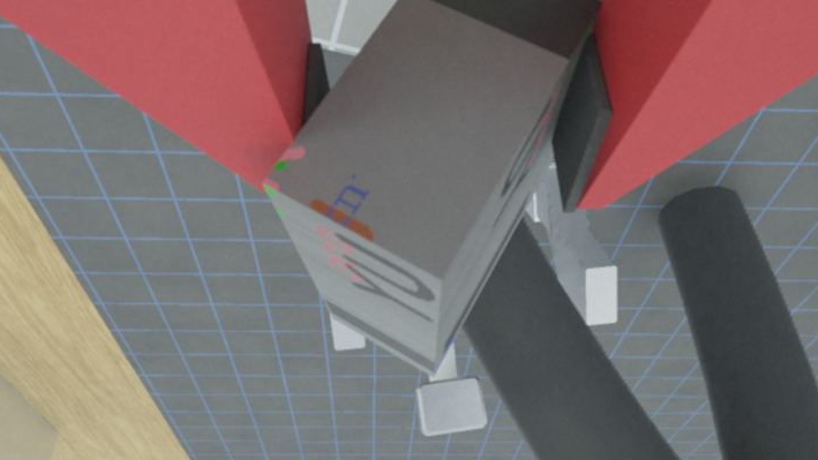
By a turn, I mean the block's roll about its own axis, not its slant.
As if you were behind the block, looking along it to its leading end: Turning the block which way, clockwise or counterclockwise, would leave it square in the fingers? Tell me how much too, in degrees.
Counterclockwise, 31 deg
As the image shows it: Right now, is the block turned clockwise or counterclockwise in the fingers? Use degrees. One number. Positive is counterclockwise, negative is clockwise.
-31
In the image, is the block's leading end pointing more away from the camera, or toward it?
Away
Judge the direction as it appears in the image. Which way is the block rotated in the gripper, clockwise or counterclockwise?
Clockwise
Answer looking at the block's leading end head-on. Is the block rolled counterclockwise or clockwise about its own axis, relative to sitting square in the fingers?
Counterclockwise
